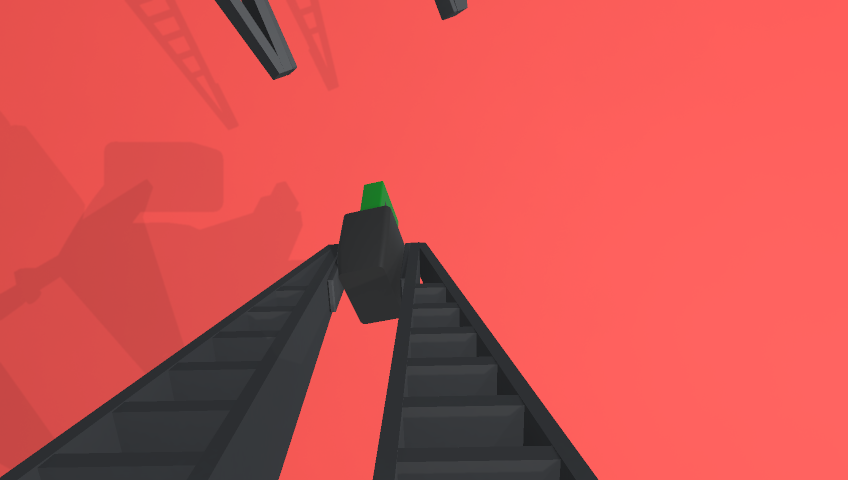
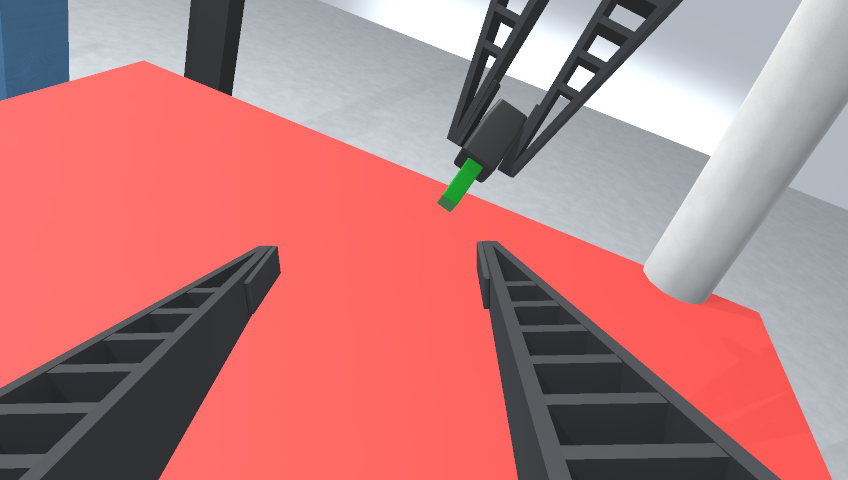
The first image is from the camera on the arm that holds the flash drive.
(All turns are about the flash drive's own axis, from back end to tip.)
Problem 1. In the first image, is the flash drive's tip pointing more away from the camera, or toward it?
away
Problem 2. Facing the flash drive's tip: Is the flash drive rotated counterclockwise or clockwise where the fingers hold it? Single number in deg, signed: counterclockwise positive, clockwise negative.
-13
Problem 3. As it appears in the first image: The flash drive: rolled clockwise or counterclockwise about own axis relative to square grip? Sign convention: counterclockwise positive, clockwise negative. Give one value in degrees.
13
